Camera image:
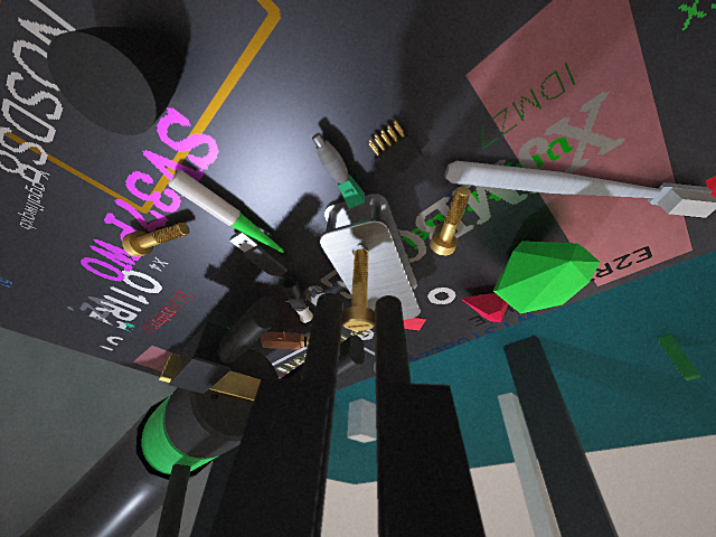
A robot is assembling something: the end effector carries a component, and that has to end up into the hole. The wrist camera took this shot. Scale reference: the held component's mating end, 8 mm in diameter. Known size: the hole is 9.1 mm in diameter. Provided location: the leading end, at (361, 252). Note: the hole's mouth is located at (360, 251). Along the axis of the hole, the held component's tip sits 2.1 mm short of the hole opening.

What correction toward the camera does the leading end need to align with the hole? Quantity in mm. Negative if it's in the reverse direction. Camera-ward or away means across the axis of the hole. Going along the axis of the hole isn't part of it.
-1
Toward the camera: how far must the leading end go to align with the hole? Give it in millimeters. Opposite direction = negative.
-1
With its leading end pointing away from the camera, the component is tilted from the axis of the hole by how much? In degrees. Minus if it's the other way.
-14
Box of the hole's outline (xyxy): [351, 245, 368, 257]
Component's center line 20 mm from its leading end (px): (360, 286)
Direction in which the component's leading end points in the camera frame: [0.03, -0.87, 0.49]
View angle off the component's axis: 58°
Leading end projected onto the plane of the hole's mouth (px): (361, 249)
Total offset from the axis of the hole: 2 mm
